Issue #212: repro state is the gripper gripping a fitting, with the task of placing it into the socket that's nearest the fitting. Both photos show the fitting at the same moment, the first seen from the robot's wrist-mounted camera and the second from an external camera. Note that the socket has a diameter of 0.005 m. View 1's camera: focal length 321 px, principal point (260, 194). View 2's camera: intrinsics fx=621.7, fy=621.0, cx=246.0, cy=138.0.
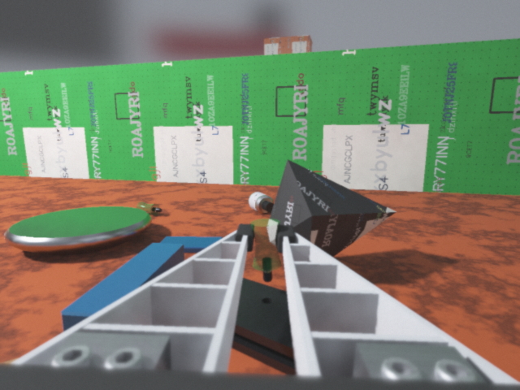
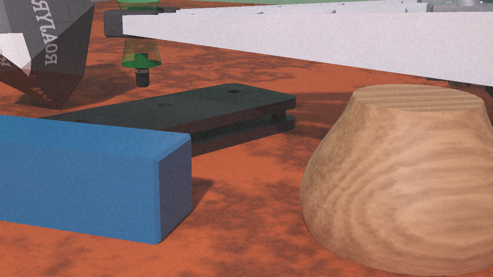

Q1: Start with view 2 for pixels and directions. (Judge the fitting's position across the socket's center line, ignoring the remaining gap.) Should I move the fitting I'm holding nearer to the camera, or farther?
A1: I should move it nearer.

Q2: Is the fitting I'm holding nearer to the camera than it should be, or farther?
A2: It's farther than it should be.

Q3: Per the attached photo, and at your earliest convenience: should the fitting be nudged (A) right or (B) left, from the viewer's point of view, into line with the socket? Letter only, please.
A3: A

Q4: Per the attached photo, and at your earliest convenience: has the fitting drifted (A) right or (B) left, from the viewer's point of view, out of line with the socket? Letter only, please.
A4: B

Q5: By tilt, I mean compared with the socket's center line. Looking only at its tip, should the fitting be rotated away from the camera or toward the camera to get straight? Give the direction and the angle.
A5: Toward the camera, 3°
